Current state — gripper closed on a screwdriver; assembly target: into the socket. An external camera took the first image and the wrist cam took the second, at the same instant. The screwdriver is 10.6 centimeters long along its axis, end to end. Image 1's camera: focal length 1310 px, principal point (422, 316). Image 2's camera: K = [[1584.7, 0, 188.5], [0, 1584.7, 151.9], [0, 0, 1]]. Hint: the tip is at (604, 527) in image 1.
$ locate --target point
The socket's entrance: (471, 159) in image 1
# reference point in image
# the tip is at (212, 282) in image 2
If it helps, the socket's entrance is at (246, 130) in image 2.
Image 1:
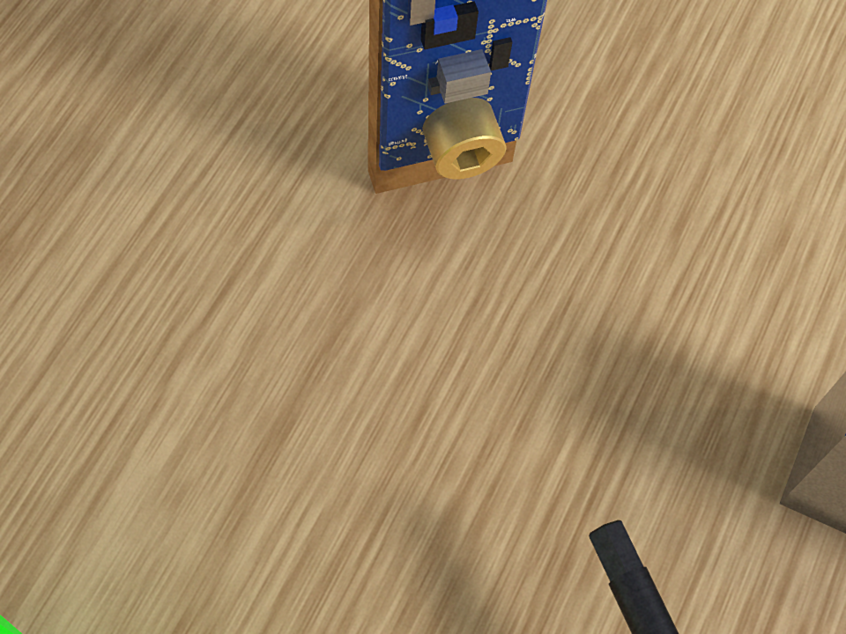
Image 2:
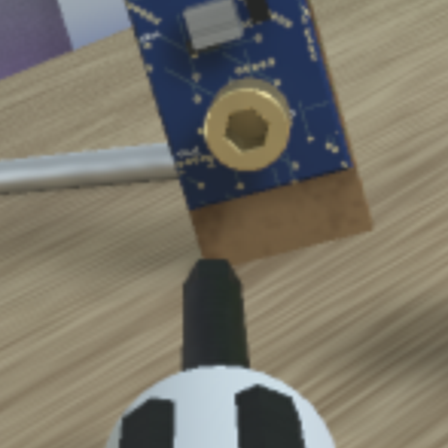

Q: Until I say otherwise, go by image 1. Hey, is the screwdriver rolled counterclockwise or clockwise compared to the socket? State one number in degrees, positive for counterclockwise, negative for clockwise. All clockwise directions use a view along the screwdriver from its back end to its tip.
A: -16
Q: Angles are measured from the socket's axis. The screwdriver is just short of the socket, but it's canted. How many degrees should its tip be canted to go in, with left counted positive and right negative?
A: -6°
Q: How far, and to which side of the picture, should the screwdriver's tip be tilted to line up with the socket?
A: 6° to the right
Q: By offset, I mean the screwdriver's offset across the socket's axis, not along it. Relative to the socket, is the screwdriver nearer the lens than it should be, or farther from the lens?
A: Farther
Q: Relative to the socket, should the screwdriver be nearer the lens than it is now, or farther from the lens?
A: Nearer
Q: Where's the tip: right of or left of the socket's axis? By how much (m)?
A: 0.0003 m left
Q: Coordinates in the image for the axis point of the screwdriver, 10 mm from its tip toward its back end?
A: (627, 575)
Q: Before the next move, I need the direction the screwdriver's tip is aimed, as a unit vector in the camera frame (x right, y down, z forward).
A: [-0.38, -0.84, 0.39]
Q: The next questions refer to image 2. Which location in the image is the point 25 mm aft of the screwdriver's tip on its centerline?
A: (214, 342)
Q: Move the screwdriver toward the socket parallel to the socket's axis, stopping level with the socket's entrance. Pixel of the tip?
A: (249, 137)
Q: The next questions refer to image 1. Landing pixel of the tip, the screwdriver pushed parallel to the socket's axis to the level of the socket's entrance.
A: (471, 162)
